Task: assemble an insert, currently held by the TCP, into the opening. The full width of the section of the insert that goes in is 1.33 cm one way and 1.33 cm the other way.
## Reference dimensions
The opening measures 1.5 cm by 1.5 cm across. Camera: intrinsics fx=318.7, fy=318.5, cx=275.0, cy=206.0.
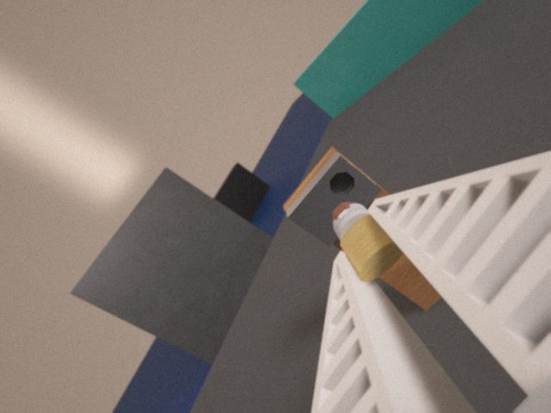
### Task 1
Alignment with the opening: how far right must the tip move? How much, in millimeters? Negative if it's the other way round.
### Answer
11.9
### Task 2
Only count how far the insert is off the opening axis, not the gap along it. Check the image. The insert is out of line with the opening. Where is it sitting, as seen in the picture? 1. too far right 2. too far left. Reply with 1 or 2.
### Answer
2
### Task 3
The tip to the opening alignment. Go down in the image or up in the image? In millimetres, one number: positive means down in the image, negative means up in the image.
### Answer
2.5
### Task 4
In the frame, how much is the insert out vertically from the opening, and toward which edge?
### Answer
2.5 mm, toward the top edge
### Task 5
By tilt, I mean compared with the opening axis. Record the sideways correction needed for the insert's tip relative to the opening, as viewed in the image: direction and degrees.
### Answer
Left, 2°
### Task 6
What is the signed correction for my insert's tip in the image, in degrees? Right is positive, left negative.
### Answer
-2°
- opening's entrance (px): [342, 184]
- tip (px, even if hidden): [346, 215]
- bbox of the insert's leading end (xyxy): [333, 203, 358, 227]
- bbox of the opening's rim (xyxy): [329, 171, 354, 196]
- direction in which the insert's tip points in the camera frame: [-0.02, -0.27, 0.96]
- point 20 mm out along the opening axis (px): [351, 195]
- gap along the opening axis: 53.2 mm
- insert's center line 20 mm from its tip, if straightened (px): [359, 235]
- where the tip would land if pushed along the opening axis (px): [323, 180]
